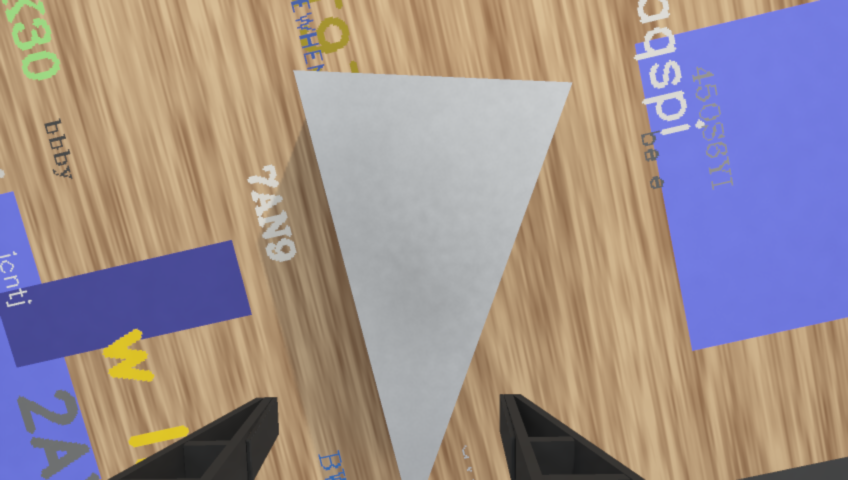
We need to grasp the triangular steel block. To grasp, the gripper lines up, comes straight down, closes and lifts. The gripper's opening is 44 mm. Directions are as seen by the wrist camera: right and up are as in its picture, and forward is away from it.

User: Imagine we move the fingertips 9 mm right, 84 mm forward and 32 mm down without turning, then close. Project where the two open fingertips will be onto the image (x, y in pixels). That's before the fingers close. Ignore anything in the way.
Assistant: (361, 448) and (499, 447)

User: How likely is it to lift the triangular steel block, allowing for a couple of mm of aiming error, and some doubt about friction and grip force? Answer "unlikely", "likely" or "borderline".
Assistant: unlikely
